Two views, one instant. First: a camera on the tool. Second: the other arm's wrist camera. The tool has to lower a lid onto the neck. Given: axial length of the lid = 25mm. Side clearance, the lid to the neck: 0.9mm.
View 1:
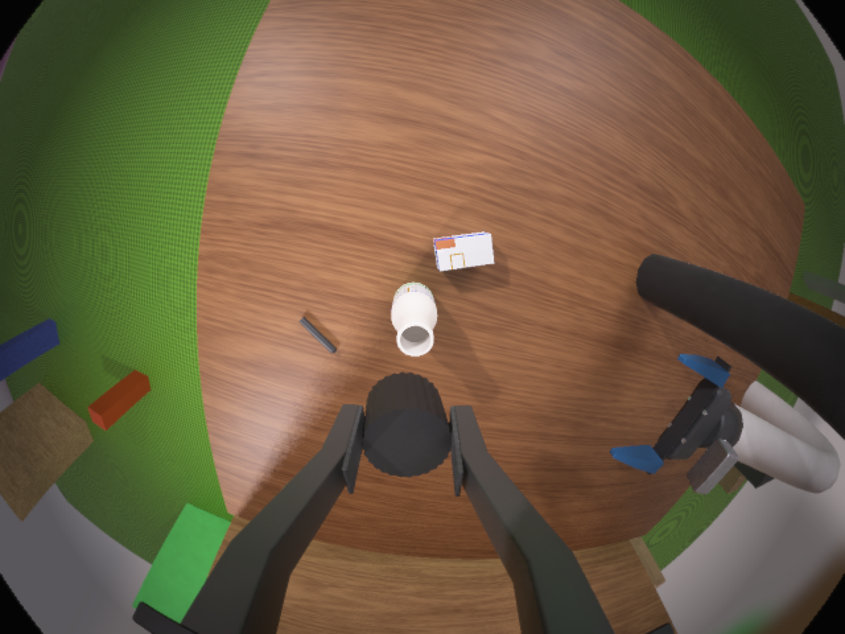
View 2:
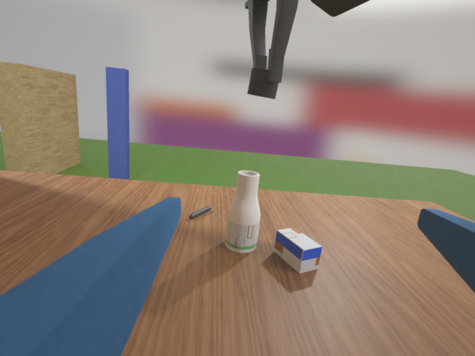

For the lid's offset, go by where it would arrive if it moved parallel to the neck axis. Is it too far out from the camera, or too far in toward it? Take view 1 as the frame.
Too far in toward the camera, 6.7 mm.
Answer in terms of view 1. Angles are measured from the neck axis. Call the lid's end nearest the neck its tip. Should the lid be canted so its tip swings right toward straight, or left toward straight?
Right
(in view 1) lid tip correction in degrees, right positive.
4
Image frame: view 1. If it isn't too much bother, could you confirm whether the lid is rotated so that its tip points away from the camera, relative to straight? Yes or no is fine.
Yes
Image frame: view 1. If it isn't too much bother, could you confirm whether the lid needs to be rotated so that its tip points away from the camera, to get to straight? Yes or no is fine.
No
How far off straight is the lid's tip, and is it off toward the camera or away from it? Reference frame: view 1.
4°, away from the camera
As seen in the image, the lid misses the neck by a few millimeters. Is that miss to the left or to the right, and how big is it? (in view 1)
To the left, 5.9 mm
